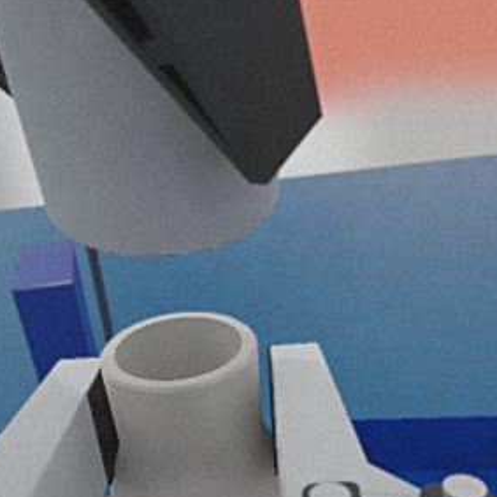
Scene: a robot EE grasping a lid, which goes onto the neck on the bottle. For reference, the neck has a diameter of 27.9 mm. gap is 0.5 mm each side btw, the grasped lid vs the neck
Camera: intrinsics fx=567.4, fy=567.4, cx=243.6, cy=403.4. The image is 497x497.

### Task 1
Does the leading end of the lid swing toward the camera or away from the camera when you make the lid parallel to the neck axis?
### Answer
toward
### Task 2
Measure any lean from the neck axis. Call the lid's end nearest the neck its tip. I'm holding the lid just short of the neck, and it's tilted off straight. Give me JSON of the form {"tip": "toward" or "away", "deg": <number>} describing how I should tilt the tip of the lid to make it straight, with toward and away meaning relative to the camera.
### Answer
{"tip": "toward", "deg": 15}
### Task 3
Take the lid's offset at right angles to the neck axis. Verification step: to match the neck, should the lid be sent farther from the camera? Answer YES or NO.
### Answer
YES
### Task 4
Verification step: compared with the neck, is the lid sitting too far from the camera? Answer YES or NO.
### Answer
NO
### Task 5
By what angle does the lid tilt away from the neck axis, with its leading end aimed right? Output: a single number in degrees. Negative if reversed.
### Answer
-2
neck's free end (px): (178, 345)
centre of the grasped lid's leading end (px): (163, 189)
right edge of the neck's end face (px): (252, 335)
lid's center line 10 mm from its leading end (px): (154, 114)
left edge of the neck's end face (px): (102, 356)
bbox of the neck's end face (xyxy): [102, 312, 252, 387]
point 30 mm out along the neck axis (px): (149, 167)
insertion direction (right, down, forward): [0.07, 0.82, 0.57]
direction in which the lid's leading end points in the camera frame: [0.00, 0.65, 0.76]
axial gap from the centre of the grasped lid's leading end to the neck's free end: 28.5 mm
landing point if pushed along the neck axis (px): (189, 365)
